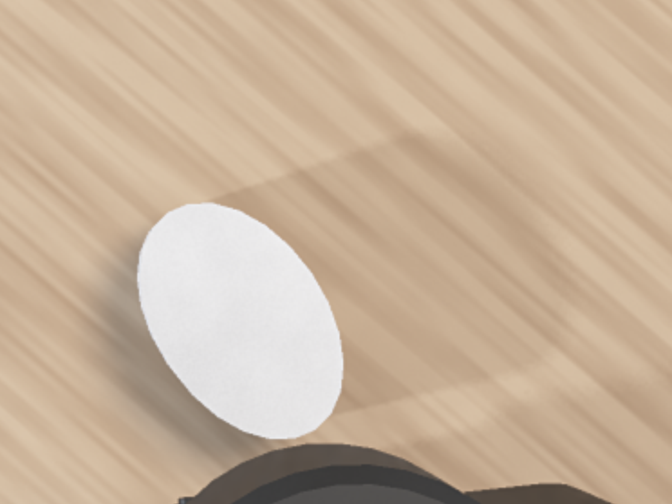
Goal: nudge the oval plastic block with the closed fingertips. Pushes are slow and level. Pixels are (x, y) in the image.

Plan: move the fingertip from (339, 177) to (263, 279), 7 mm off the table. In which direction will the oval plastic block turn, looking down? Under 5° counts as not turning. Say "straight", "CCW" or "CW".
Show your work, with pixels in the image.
In the image, it goes mostly down.
The center of mass is at (236, 319).
The push's line passes through the center of mass.
Pushing down, through the center of mass, slides it with almost no turn.
Answer: straight
